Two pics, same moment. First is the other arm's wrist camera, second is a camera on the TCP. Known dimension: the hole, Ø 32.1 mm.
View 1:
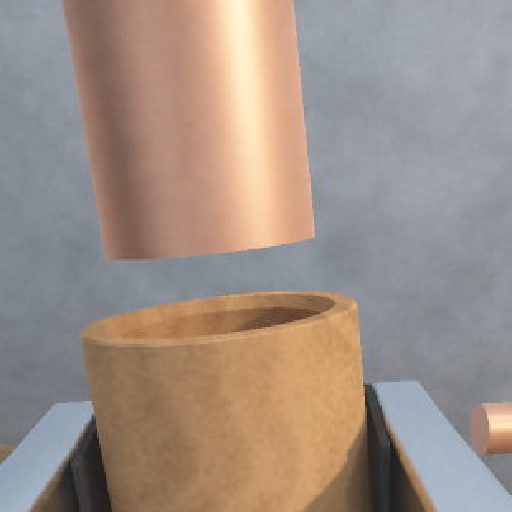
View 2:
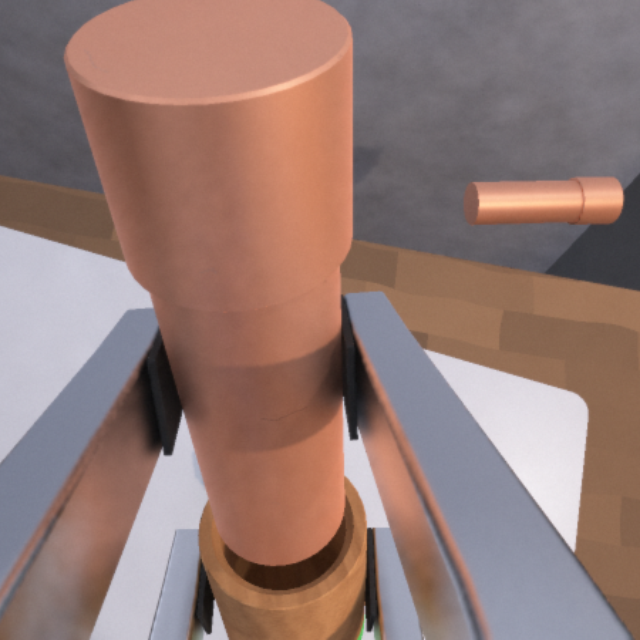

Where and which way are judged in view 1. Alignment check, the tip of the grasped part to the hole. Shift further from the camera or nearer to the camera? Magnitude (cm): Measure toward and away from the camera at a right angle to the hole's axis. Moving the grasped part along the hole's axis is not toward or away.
0.00 cm
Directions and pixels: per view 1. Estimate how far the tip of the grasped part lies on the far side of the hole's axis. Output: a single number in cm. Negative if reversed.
0.00
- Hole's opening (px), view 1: [220, 313]
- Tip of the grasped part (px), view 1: [211, 245]
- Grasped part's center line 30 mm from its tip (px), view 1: [183, 31]
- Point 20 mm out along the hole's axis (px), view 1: [203, 180]
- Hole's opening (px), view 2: [282, 524]
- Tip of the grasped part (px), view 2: [279, 502]
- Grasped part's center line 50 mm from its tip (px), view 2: [259, 366]
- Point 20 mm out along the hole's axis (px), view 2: [276, 481]
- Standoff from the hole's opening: 1.04 cm
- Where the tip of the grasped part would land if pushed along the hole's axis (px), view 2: [282, 524]
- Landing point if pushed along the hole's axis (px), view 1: [220, 313]
